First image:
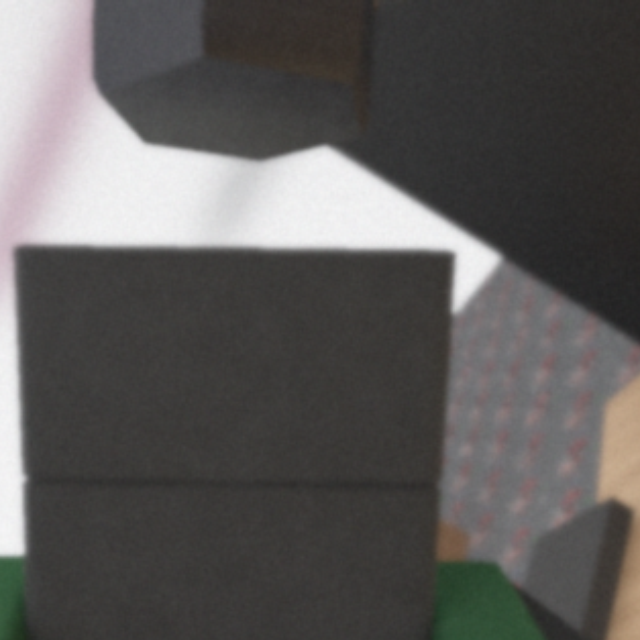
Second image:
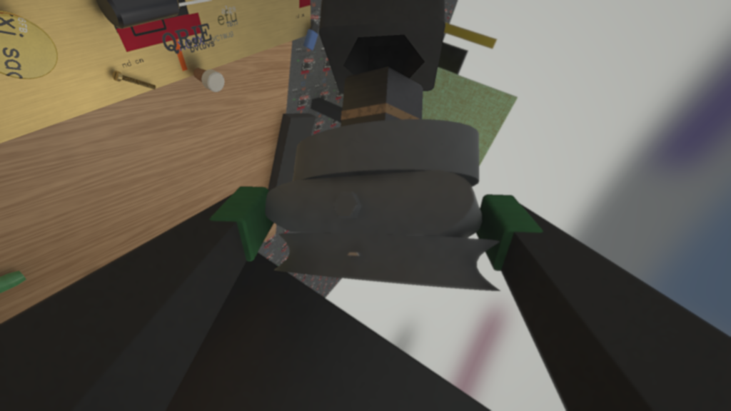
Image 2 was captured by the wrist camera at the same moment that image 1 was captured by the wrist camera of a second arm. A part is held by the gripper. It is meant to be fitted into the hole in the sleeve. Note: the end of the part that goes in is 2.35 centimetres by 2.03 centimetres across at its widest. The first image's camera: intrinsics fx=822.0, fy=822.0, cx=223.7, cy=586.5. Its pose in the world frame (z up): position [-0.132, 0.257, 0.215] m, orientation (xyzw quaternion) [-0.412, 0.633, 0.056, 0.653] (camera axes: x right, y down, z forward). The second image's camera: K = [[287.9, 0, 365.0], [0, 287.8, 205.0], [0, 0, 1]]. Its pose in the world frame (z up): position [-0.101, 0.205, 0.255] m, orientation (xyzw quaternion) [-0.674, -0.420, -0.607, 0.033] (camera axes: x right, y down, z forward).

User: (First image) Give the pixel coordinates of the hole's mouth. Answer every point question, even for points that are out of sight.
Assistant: [234, 280]
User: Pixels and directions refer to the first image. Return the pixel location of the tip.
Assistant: [236, 117]
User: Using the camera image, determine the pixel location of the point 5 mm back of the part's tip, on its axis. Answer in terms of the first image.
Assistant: [239, 49]
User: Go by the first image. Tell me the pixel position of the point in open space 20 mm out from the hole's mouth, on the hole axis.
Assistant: [237, 25]
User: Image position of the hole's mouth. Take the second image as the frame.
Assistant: [383, 63]
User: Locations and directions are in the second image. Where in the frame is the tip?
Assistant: [381, 93]
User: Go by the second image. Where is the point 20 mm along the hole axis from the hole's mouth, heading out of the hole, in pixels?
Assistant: [381, 125]
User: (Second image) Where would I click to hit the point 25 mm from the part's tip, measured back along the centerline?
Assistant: [375, 179]
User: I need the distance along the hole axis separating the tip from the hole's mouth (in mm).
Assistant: 12
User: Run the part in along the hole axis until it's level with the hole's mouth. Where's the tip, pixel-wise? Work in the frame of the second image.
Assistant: [382, 55]
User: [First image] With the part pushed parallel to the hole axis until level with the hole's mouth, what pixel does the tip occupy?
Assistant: [234, 273]
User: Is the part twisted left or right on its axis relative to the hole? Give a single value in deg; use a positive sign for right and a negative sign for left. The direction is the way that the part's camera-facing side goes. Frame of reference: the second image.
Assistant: -17.8
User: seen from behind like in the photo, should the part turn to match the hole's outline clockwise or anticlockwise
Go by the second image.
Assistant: clockwise
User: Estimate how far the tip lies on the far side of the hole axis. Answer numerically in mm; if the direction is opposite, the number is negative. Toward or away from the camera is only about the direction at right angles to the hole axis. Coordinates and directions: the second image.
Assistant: -3
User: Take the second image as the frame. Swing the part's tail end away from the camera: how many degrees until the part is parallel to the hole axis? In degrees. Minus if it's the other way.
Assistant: -0.8
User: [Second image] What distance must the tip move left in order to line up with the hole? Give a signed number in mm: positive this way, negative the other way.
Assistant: 0
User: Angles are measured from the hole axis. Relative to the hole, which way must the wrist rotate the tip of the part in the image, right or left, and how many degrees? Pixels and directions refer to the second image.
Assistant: Left, 1.6 degrees
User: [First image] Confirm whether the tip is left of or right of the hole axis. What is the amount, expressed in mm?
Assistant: 0 mm
